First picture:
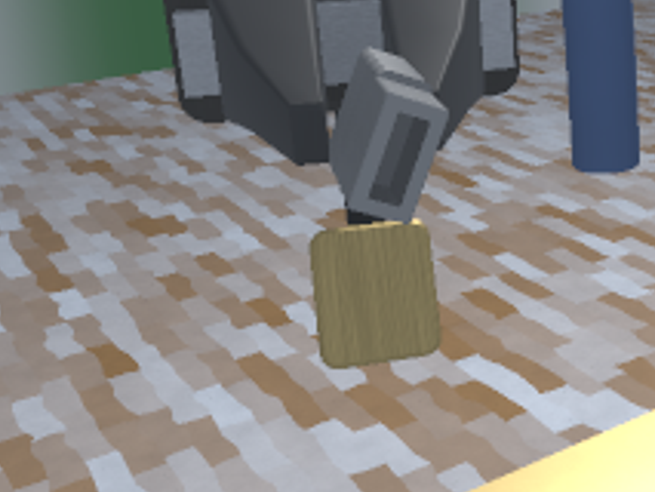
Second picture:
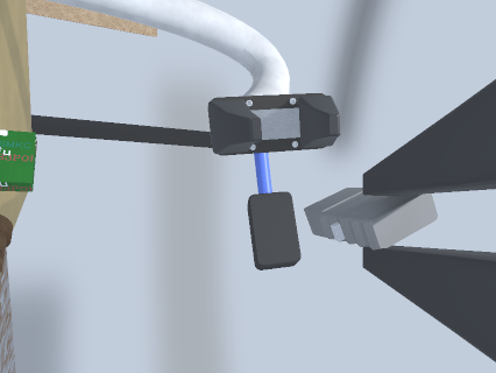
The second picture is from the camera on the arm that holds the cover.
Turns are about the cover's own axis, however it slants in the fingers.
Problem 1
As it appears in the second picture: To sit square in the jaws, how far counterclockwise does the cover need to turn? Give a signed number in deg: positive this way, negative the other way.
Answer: -24
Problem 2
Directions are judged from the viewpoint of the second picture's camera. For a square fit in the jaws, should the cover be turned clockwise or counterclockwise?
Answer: clockwise
